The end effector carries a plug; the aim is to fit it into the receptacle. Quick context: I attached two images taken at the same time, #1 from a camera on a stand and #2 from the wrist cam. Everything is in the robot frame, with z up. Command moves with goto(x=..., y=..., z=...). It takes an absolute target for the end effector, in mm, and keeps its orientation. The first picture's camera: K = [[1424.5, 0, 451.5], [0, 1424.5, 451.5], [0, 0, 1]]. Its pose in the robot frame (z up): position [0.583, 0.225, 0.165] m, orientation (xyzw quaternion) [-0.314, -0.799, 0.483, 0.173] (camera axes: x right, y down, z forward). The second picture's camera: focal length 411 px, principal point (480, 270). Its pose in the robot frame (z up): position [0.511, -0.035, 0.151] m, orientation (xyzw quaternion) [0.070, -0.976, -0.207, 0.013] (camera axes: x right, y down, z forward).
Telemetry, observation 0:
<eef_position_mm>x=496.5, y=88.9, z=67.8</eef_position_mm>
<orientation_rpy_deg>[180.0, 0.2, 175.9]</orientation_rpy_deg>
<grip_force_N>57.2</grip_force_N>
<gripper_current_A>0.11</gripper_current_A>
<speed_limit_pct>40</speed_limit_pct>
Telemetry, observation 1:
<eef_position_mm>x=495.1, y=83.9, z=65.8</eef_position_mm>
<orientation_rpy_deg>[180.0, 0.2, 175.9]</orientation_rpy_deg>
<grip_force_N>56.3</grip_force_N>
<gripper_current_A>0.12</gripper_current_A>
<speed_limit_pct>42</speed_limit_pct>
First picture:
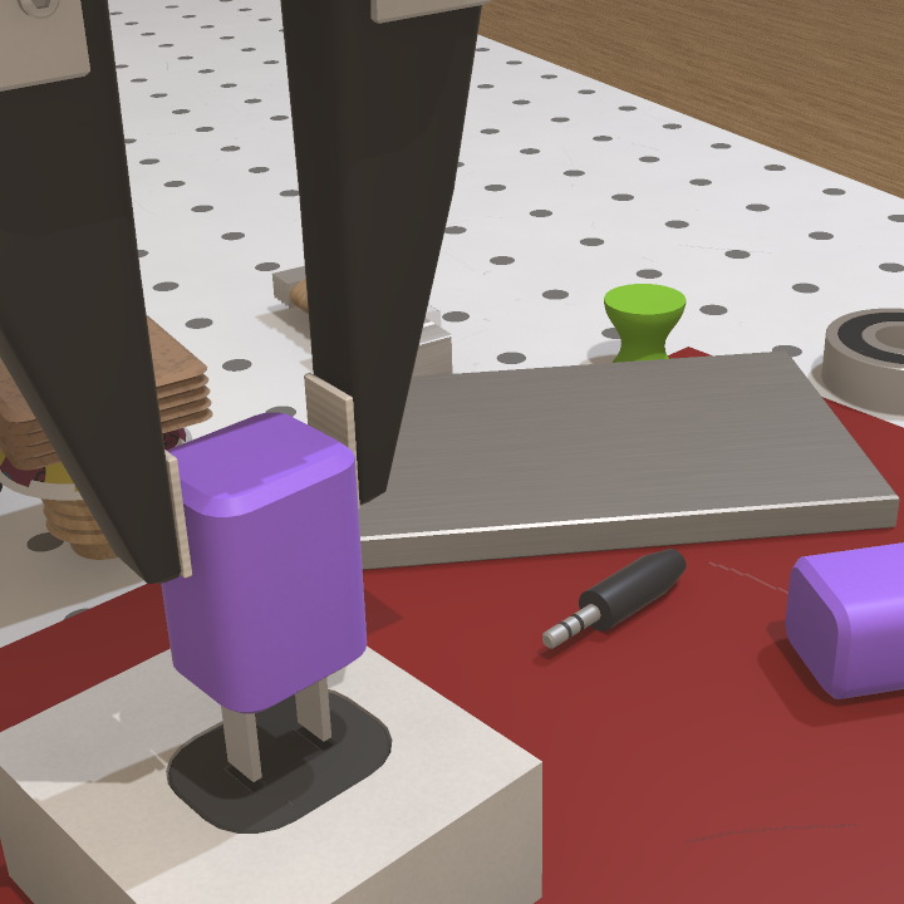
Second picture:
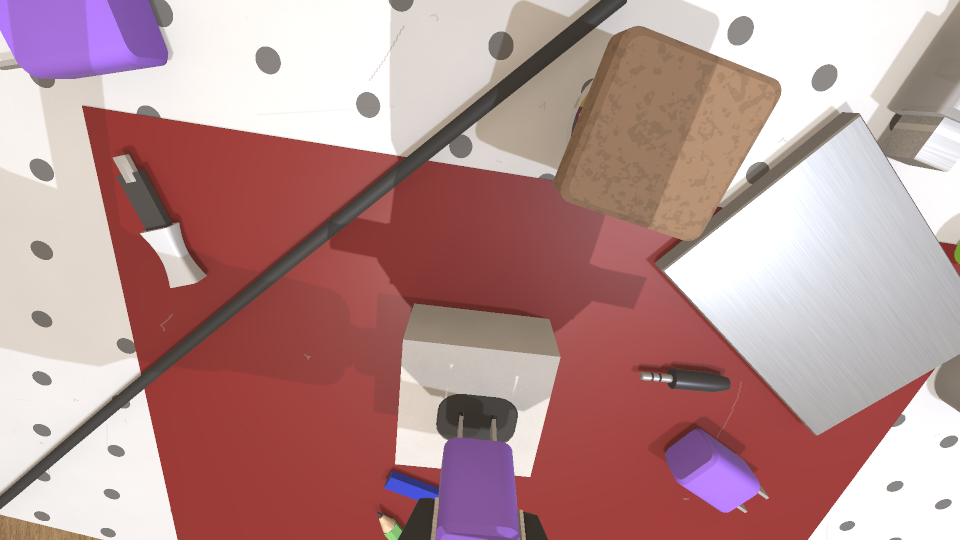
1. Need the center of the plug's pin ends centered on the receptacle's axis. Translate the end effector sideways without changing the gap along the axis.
goto(x=495.1, y=83.8, z=65.8)
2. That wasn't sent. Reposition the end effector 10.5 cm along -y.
goto(x=495.1, y=-21.1, z=65.8)
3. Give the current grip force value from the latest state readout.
56.3 N
